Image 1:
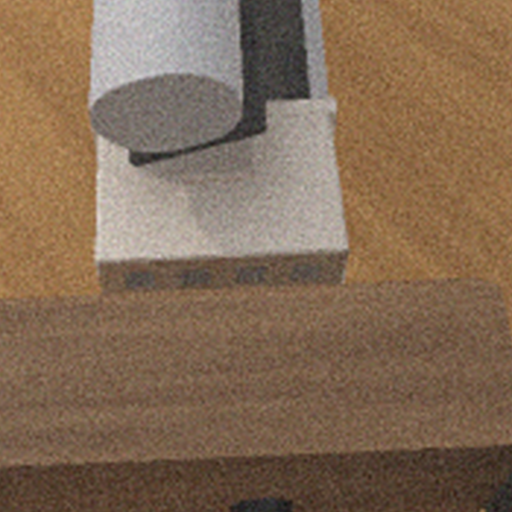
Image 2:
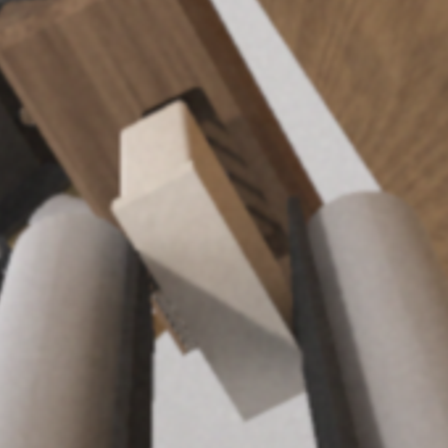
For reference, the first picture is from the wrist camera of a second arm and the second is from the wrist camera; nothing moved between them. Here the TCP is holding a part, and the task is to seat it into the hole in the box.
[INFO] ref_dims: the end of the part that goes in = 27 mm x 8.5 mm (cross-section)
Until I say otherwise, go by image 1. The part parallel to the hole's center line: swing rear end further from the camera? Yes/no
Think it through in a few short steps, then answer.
Leading end at (222,276)
10 mm back along its center line: (217,198)
If it were straight, that would be at (217,195)
The difference has a component of 3.0 px further from the camera
At about 4.29 px/mm, that's 3.0 / 4.29 = 0.7 mm
Its rear end leans asin(0.7 / 10) = 4° that way, so its leading end points nearer to the camera
So: no

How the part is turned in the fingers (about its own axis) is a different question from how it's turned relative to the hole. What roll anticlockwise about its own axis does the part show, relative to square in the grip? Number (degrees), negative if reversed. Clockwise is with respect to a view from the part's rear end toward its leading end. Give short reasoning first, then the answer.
Across its leading end, its midline runs from (98,281) to (347,270)
Square in the fingers, that would run from (113,304) to (340,245)
So it's rolled about 24° anticlockwise
So: 24

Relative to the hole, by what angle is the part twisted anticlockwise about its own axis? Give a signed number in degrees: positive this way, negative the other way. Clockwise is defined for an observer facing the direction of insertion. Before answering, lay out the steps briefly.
Across its leading end, its midline runs from (98,281) to (347,270)
Matched to the hole, that would run from (98,281) to (347,270)
So it's rolled about 0°
So: 0

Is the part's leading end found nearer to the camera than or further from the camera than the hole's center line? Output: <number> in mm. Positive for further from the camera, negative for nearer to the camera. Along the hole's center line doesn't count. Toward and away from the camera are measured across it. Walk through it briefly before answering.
Image 1: leading end at (222,276), hole at (250,349)
Image 2: leading end at (203,204), hole at (218,184)
Let g be the gap along the axis, d the offset away from image 1's camera, and s the offset to the right in image 1
s ≈ -2.5 mm
In image 1 it looks 7.9 mm out along the axis: 0.93 g - 0.36 d = 7.9
In image 2 it looks -2.1 mm across the axis (right is positive): 0.93 d + 0.38 s = -2.1
Solving: g = 8.0 mm, d = -1.2 mm
So: -1.2

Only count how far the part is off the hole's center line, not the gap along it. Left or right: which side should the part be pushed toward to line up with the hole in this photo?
right

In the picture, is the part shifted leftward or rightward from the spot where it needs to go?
It's shifted leftward.
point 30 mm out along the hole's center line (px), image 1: (233,112)
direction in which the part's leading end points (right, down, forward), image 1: [0.03, 0.79, -0.61]
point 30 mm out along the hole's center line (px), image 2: (229,332)
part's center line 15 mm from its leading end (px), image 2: (215,272)
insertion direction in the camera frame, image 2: [0.00, -0.29, 0.96]
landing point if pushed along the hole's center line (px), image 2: (202,172)
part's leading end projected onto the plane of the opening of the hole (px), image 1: (226,346)

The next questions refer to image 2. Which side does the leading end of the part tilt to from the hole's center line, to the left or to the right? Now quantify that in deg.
4° left
